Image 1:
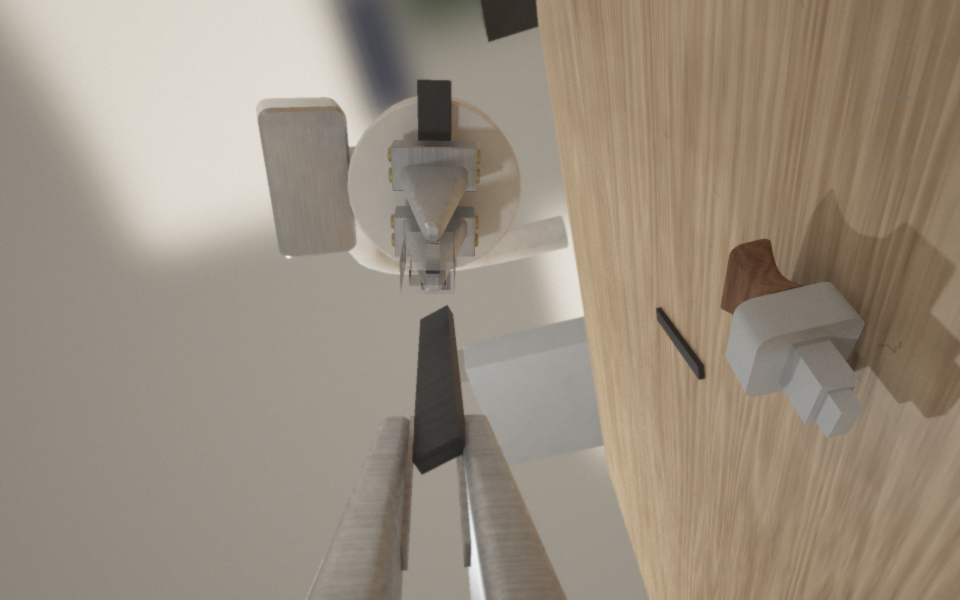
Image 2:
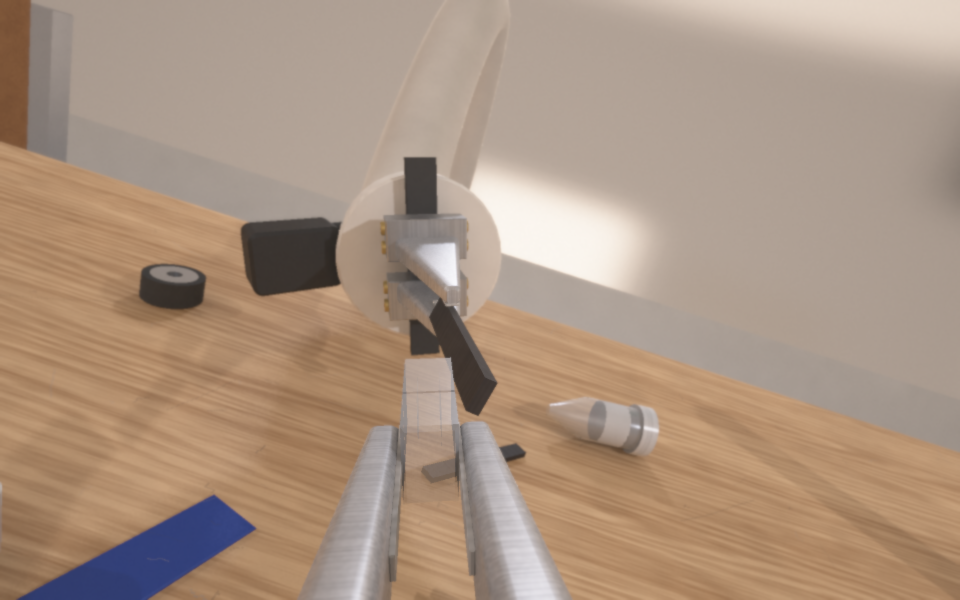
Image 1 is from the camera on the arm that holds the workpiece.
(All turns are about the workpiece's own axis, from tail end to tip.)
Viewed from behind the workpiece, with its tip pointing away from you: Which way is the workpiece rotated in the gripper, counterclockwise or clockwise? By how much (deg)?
Counterclockwise, 29°
